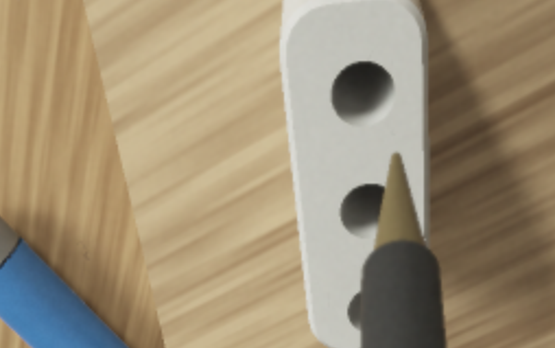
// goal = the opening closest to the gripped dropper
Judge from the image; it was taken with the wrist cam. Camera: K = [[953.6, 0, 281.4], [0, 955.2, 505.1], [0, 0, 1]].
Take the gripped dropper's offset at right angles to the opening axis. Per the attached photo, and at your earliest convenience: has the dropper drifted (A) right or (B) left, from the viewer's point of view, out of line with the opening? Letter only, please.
A
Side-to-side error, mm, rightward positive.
4.4 mm
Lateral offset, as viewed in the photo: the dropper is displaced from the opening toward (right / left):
Right
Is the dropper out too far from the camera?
Yes
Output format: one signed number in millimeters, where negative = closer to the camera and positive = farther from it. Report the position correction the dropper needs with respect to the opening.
-2.2
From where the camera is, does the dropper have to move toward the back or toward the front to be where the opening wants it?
front
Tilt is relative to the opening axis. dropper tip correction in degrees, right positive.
-2.6
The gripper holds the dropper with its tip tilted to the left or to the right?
The tip is tilted to the right.
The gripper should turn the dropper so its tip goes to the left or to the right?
So the tip goes to the left.
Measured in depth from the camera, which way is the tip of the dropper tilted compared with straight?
Toward the camera
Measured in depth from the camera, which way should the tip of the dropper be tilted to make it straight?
Away from the camera
